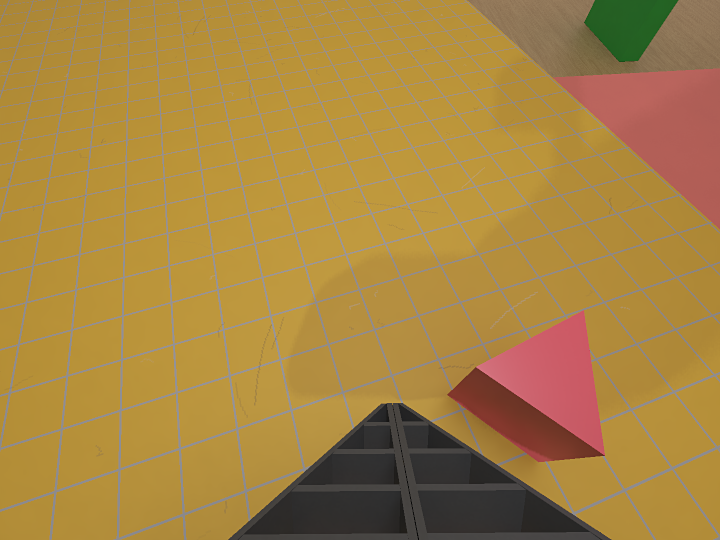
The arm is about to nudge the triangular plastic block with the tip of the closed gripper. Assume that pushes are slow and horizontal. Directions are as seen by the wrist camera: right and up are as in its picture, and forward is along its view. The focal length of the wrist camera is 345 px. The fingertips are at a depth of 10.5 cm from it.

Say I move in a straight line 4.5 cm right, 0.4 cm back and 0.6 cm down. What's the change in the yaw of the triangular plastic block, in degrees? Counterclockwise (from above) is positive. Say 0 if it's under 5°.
19
